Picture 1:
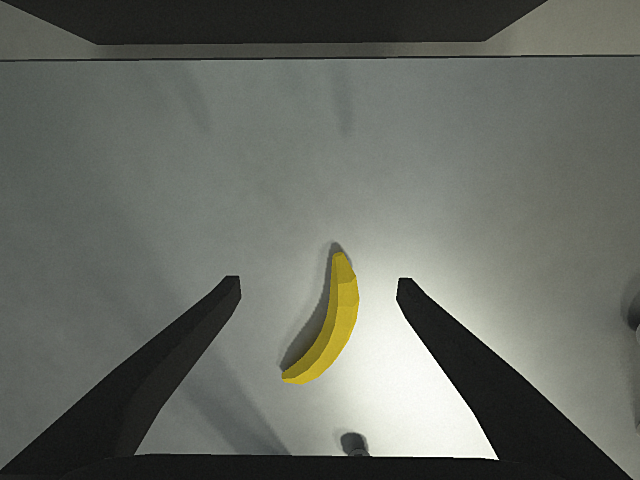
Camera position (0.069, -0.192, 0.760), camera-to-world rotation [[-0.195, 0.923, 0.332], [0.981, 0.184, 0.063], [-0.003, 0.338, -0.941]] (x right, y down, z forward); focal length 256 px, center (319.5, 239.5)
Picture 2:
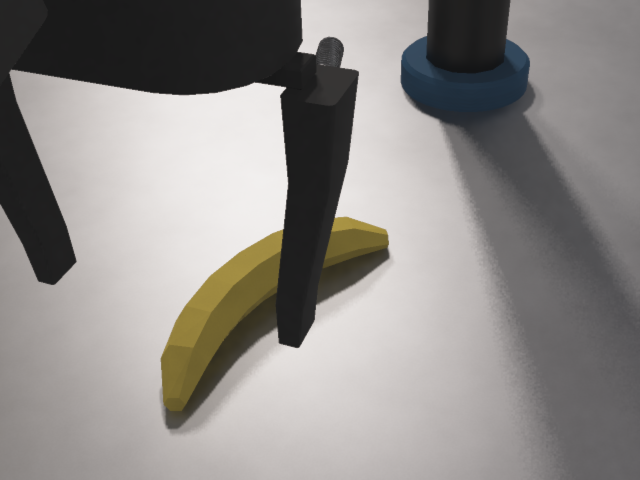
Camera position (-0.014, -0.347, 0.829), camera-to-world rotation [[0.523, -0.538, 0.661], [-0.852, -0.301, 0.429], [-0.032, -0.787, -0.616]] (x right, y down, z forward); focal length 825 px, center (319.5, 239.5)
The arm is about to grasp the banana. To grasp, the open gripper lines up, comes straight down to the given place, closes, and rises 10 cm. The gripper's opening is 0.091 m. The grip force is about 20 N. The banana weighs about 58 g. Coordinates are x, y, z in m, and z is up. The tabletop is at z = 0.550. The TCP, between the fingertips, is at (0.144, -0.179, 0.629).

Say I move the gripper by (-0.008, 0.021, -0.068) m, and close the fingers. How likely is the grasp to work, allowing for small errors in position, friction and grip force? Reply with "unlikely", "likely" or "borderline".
unlikely
